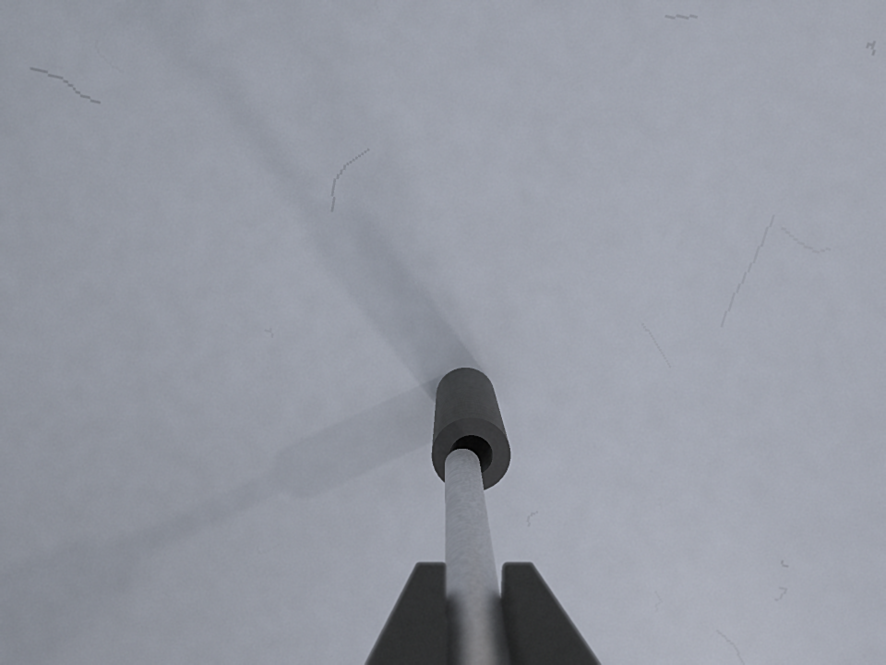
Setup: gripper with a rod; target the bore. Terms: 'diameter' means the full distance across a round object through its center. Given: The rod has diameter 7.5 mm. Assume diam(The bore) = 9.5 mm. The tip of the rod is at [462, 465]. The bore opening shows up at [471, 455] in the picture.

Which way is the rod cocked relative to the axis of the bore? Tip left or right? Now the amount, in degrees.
Left, 1°

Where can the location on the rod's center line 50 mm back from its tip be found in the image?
[475, 633]

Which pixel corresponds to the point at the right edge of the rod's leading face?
[479, 463]

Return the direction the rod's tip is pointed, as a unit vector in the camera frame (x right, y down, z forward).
[0.00, -0.19, 0.98]

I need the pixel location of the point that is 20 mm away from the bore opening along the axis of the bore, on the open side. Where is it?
[475, 498]

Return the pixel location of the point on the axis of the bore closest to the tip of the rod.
[471, 462]

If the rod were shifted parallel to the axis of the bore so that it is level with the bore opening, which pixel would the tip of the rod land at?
[461, 457]
